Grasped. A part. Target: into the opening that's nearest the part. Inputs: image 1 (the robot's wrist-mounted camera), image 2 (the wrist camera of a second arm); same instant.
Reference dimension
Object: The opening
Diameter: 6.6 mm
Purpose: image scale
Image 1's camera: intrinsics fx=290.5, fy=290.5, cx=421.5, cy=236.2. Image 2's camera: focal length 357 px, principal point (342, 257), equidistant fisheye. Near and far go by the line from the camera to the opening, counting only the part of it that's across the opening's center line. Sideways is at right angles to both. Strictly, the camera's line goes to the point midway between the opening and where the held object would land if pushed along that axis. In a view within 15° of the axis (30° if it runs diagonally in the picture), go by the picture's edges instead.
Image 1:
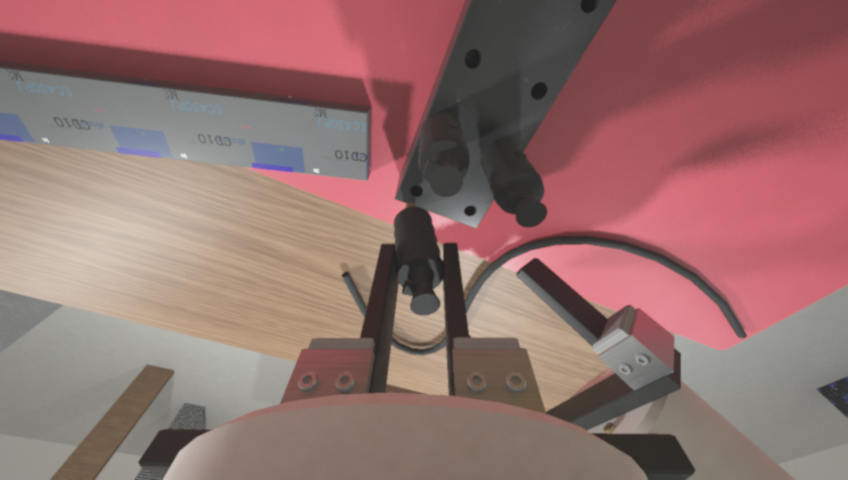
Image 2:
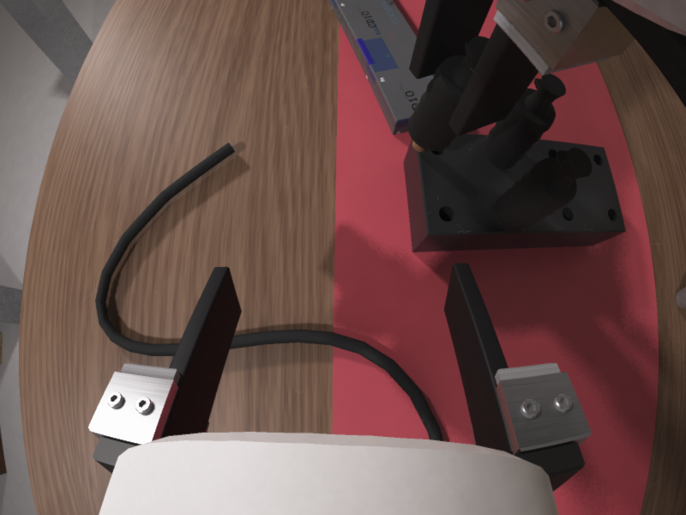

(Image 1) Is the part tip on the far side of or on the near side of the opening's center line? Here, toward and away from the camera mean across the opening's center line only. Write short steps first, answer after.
Image 1: tip at (410, 207), opening at (416, 191)
Image 2: tip at (419, 145), opening at (437, 148)
Let g be the gap along the axis, d the offset away from image 1's camera, and s the offset to the right in image 1
s ≈ -2.1 mm
In image 1 it looks 8.6 mm out along the axis: 0.45 g + 0.89 d + 0.01 s = 8.6
In image 2 it looks -2.3 mm out along the axis: 0.55 g - 0.61 d - 0.57 s = -2.3
Solving: g = 2.8 mm, d = 8.3 mm
Answer: Far side

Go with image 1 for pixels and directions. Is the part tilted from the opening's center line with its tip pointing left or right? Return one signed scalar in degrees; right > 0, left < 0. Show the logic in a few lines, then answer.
Tip at (410, 207)
50 mm back along its center line: (420, 272)
If it were straight, that would be at (403, 275)
The difference has a component of 16.6 px right
At about 2.71 px/mm, that's 16.6 / 2.71 = 6.1 mm
Its rear end leans asin(6.1 / 50) = 7° that way, so its tip points left
Answer: -7

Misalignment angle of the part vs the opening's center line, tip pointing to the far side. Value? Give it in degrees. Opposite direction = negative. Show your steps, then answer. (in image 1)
Tip at (410, 207)
50 mm back along its center line: (420, 272)
If it were straight, that would be at (403, 275)
The difference has a component of 3.5 px to the near side
At about 2.0 px/mm, that's 3.5 / 2.0 = 1.8 mm
Its rear end leans asin(1.8 / 50) = 2° that way, so its tip points to the far side
Answer: 2

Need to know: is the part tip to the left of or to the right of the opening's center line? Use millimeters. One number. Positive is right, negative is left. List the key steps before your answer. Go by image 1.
Tip at (410, 207), opening at (416, 191)
Gap along the axis ≈ 2.8 mm
Pushed straight in, it lands at (411, 205)
Its miss has a component of 4.2 px left
Scale that way ≈ 1.96 px/mm
Offset = 4.2 / 1.96 = 2.1 mm
Answer: -2.1
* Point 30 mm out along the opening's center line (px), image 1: (413, 223)
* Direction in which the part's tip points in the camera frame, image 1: [-0.10, -0.56, 0.82]
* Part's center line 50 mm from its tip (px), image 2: (465, 81)
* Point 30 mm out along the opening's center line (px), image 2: (457, 108)
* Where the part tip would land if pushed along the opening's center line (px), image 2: (418, 148)

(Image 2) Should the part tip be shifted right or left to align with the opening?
Right

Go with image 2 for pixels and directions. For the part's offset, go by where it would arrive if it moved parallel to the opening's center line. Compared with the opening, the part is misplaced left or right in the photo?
Left
